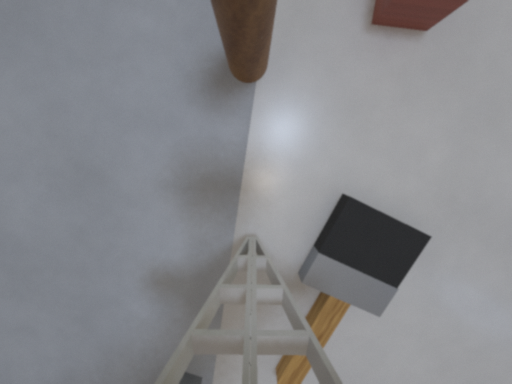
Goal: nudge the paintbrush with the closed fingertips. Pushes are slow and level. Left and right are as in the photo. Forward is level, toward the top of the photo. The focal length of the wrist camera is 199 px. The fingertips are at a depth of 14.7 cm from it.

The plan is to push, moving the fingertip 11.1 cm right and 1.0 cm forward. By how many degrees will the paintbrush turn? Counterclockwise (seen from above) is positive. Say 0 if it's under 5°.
-33

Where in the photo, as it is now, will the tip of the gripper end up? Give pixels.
[403, 228]

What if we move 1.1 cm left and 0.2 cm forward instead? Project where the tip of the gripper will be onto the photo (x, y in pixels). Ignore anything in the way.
[237, 239]

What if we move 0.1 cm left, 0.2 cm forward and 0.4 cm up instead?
[250, 241]
